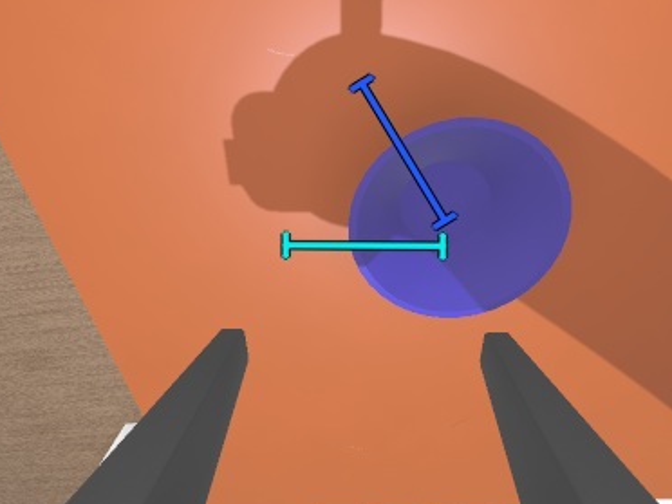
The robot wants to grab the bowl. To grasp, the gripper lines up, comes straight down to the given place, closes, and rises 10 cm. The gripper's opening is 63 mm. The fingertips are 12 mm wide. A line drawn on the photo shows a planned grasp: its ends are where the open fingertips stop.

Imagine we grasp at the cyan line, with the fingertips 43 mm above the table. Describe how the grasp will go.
The fingers miss it, and close on air.
